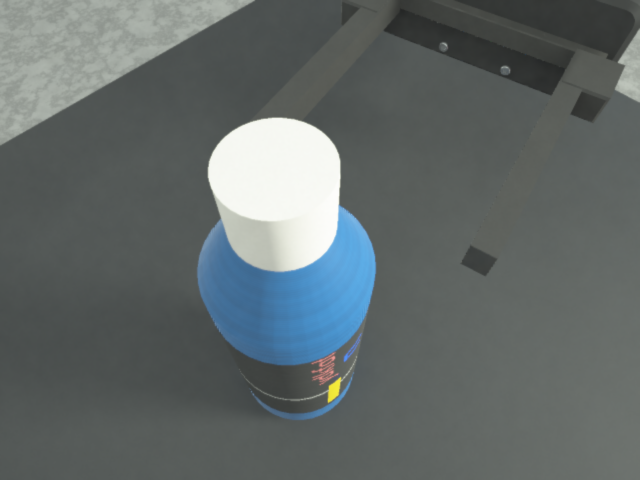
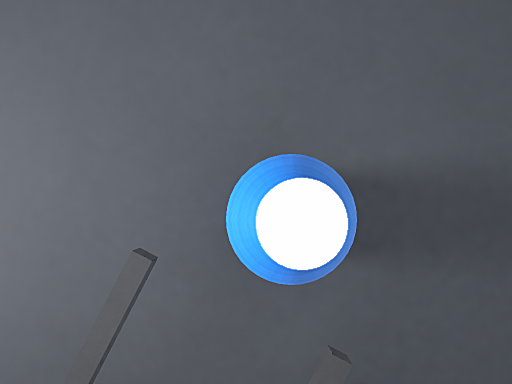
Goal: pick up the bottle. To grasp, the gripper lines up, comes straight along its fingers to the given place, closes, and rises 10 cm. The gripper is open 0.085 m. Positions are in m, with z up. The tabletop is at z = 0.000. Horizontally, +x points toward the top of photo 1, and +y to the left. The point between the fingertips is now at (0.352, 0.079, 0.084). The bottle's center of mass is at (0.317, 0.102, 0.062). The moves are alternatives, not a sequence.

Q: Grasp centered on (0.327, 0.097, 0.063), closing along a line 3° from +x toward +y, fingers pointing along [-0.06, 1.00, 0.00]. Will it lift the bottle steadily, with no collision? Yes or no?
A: Yes

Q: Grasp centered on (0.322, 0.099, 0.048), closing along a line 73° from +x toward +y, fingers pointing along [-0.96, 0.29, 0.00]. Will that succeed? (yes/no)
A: yes

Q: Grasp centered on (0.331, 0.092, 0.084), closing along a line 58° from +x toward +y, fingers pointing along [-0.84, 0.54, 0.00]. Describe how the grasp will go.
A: It slips out as the fingers close.
